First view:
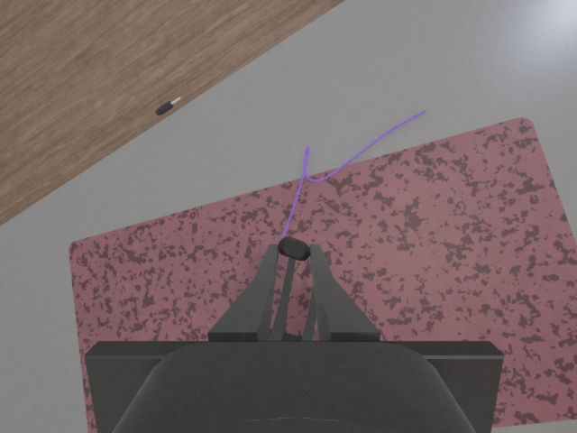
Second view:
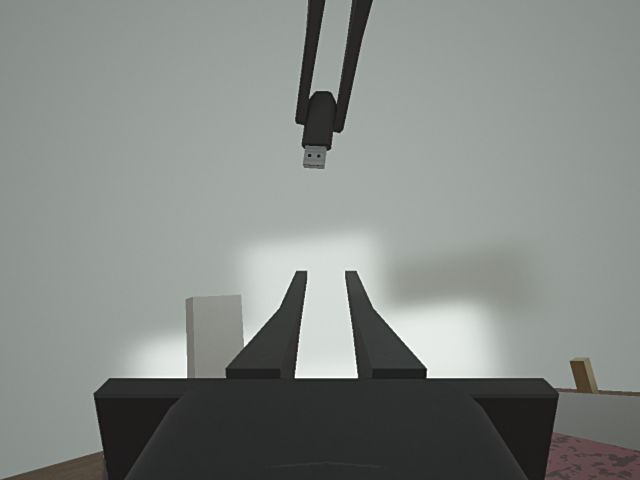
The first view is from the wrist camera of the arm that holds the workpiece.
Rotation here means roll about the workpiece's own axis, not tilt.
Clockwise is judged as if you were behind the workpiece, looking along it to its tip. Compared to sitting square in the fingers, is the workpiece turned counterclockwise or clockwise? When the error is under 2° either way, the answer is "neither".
Clockwise
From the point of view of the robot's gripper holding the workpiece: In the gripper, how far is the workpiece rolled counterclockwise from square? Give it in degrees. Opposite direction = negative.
-19.4
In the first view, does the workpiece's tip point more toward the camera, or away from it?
Away
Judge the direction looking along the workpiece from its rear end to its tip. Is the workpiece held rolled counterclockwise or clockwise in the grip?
Clockwise
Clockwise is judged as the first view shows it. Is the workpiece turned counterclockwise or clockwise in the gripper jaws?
Clockwise
